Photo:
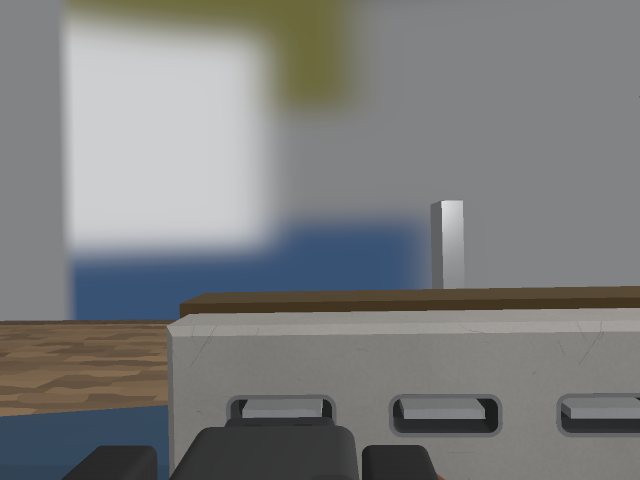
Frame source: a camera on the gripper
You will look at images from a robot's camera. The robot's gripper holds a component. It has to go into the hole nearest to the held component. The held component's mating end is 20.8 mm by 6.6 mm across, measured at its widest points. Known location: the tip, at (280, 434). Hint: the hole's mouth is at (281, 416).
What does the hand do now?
Move the component 1 mm left. Then push it straight in.

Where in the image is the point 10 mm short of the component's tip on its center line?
(274, 460)

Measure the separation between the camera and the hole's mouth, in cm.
10.7 cm

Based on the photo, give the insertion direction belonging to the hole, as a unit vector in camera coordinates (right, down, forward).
[0.05, 0.00, 1.00]

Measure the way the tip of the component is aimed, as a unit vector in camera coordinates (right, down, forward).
[0.03, -0.02, 1.00]

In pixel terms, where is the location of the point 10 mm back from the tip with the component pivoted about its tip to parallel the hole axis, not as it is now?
(273, 458)

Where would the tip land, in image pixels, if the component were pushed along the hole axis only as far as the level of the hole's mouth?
(285, 415)
